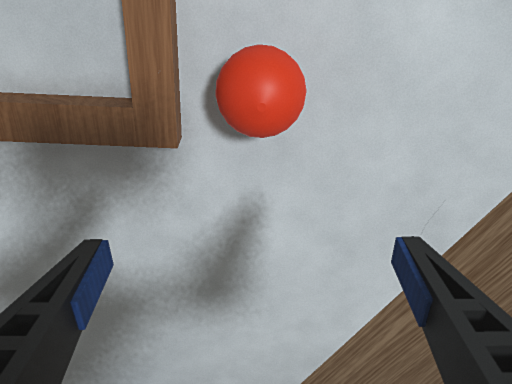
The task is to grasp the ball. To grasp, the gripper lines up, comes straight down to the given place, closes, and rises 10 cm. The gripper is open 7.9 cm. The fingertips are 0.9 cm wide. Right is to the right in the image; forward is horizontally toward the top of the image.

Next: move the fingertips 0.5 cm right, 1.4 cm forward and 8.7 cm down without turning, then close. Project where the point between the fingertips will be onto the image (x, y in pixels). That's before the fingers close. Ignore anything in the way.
(263, 102)

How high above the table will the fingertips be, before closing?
3.6 cm

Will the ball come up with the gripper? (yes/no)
no

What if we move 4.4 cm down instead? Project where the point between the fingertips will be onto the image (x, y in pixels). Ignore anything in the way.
(252, 176)

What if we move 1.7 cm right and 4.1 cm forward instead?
(326, 109)

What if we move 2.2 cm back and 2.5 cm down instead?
(252, 255)

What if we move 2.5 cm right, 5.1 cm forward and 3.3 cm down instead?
(337, 36)

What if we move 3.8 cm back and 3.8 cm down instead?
(252, 266)

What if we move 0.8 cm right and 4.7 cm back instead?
(277, 360)

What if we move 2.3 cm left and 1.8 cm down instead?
(180, 215)

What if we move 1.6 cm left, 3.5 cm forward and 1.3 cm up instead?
(174, 156)
